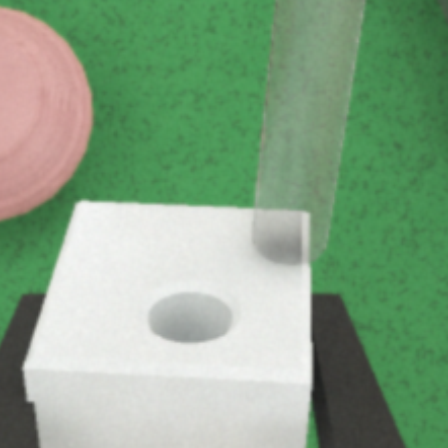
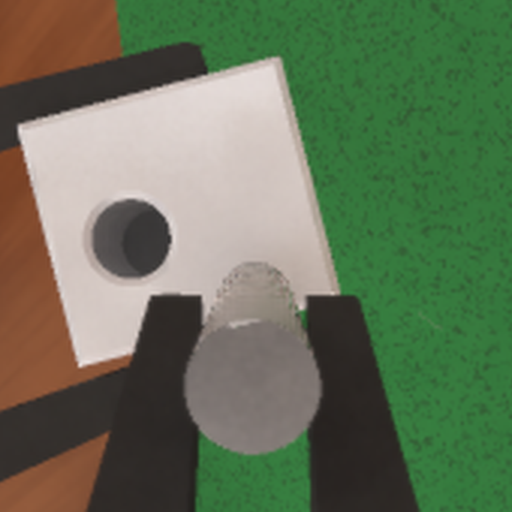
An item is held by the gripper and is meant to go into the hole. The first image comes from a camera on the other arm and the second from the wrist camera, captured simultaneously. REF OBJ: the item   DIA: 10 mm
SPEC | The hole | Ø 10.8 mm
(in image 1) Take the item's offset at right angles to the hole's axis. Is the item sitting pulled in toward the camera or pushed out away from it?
Pushed out away from the camera, 13.9 mm.
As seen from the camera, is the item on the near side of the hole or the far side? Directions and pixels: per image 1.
far
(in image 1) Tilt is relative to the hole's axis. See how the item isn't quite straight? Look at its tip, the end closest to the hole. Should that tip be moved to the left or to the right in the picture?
Right
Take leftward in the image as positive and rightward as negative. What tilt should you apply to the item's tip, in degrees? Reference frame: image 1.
-3°
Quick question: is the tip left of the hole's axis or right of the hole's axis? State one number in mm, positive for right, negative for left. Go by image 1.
12.3
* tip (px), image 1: (288, 245)
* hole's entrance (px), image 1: (190, 310)
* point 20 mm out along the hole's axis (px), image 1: (189, 169)
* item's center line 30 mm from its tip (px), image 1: (316, 30)
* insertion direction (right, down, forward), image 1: [0.01, 0.79, 0.61]
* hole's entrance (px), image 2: (130, 238)
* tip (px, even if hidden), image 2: (255, 299)
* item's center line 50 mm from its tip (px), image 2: (254, 335)
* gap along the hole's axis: 0.8 mm
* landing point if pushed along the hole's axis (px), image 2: (255, 299)
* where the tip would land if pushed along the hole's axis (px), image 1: (287, 250)
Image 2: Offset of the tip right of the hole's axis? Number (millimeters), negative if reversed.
16.7
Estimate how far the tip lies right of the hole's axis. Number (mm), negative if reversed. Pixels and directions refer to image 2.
16.7
